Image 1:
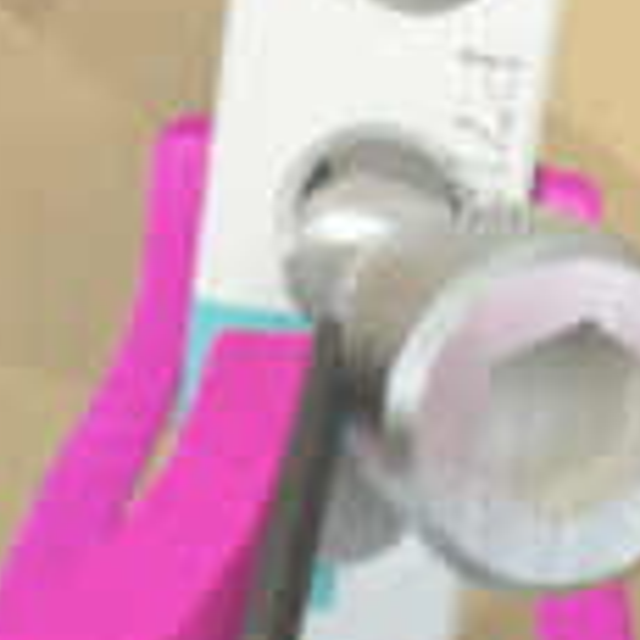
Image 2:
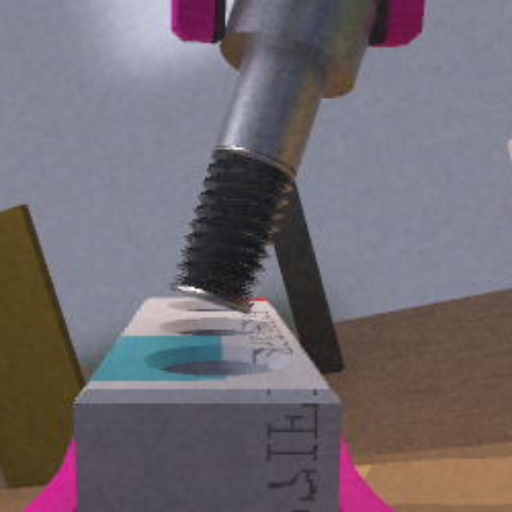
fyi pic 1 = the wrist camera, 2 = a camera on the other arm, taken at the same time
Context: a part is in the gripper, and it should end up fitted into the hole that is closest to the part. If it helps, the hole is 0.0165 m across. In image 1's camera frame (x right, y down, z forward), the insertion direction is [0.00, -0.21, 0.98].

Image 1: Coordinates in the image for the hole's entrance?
(377, 225)
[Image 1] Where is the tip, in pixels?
(360, 254)
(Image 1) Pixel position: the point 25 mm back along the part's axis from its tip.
(435, 313)
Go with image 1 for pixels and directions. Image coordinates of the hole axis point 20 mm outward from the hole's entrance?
(358, 290)
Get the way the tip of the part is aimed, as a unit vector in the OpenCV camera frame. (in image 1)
[-0.33, -0.11, 0.94]
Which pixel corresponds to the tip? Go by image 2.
(209, 301)
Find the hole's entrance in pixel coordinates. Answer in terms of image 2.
(214, 326)
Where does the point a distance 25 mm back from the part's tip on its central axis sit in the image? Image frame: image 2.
(253, 167)
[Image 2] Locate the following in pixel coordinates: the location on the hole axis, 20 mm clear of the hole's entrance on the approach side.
(214, 214)
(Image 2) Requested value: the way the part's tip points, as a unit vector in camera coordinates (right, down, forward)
[-0.31, 0.95, 0.02]
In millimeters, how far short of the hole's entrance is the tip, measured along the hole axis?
5 mm
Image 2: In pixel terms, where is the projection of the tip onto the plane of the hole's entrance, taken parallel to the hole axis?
(209, 327)
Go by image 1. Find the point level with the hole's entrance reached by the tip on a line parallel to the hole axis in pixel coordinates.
(365, 240)
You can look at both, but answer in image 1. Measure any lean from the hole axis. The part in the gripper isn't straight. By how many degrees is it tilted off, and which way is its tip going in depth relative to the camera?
11.2°, tip away from the camera
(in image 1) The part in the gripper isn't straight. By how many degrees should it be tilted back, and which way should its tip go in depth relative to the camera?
11.2°, tip toward the camera
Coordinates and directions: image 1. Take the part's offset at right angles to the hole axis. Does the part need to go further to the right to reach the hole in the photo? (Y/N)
Y
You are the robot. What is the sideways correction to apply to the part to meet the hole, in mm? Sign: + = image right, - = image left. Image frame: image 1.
+1 mm
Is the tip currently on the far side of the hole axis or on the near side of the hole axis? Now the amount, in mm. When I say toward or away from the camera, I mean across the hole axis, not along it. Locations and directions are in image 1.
2 mm to the far side
